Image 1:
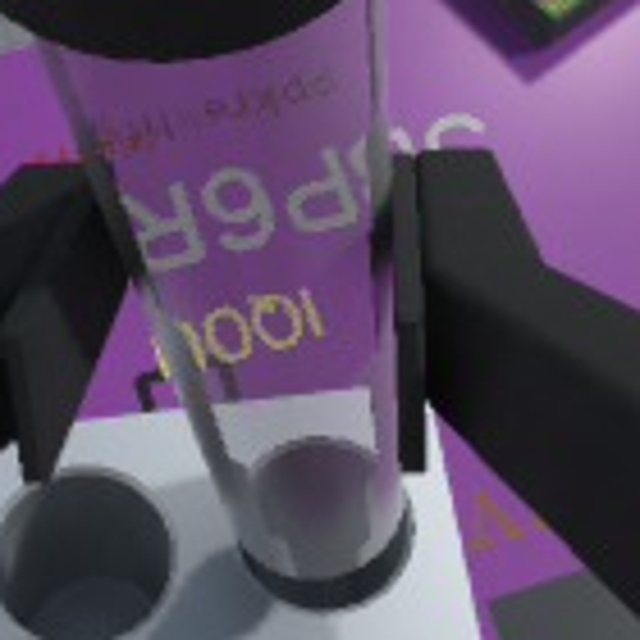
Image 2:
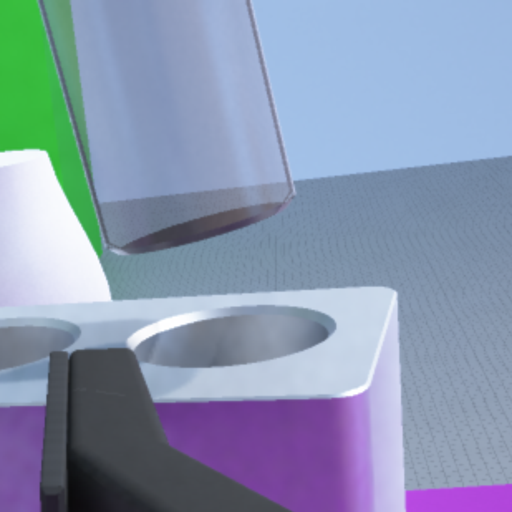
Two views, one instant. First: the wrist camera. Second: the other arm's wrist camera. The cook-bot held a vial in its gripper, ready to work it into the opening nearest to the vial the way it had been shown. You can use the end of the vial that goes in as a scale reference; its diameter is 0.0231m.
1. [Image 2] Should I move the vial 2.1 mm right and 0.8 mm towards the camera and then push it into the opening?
Not yet. Tilt the vial's top 9° right and 4° towards the camera, pivoting on its lower end. Then make that move, and slide it straight in.
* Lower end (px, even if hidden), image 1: (315, 494)
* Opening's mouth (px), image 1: (322, 523)
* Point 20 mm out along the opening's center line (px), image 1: (338, 476)
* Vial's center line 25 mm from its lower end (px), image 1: (300, 425)
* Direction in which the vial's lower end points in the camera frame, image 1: [0.04, 0.44, 0.90]
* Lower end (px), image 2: (201, 228)
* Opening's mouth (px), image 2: (228, 334)
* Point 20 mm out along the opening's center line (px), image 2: (213, 168)
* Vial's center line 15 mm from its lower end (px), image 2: (169, 101)
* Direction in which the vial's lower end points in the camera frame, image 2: [0.28, 0.92, 0.28]
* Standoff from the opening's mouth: 13.1 mm
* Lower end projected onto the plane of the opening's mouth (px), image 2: (211, 334)
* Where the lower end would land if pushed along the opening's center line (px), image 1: (306, 523)
